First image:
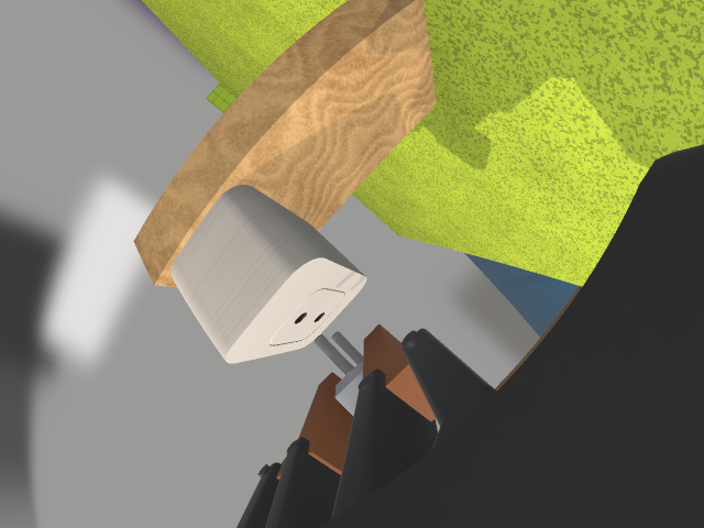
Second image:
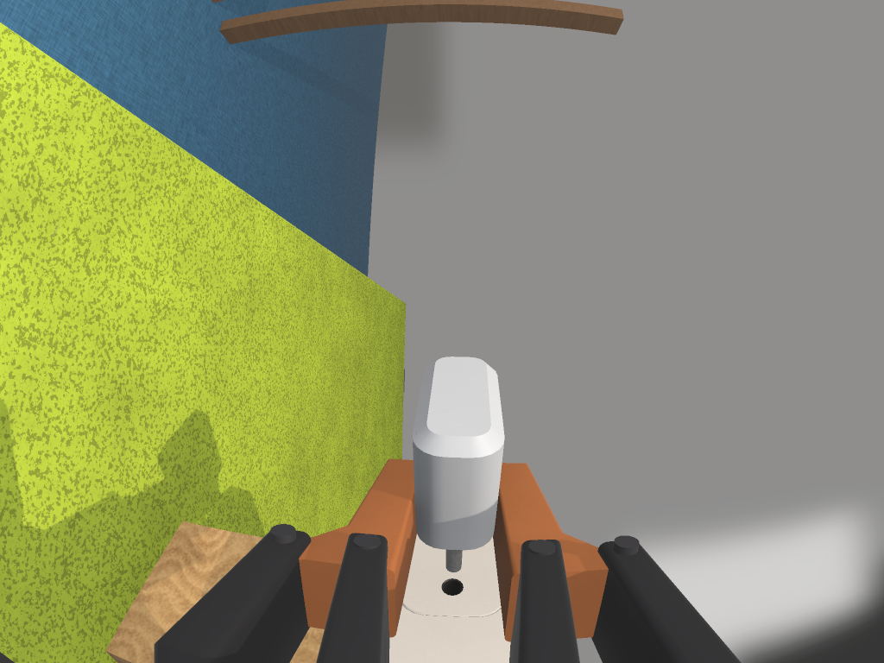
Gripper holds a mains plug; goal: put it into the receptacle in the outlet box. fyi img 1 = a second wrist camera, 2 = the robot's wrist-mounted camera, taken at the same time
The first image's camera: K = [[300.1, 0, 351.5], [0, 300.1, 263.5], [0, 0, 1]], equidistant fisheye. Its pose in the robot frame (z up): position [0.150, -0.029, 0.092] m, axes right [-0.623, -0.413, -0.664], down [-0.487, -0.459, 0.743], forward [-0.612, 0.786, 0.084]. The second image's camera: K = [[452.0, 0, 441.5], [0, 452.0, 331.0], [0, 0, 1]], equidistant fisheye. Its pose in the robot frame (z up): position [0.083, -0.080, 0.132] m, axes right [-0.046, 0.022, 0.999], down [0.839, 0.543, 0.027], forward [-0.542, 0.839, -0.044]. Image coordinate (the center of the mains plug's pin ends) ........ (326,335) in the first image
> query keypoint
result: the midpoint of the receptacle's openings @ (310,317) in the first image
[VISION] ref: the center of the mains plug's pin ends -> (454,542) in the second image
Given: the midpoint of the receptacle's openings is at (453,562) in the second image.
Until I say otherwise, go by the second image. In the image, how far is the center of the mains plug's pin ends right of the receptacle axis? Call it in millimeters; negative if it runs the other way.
0.1

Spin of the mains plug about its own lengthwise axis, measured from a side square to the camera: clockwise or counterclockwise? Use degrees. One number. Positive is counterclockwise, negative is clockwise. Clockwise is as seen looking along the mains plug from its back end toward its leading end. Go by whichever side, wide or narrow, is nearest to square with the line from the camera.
0
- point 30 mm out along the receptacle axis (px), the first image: (360,369)
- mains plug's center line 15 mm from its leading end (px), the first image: (351,361)
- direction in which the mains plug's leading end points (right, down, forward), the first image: [-0.69, -0.65, 0.31]
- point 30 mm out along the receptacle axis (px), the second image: (456,495)
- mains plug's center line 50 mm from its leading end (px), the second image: (459,401)
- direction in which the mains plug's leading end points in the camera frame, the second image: [-0.01, 0.92, 0.39]
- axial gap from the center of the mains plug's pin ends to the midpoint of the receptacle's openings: 10.4 mm
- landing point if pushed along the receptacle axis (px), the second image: (453,563)
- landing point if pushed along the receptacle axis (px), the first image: (310,318)
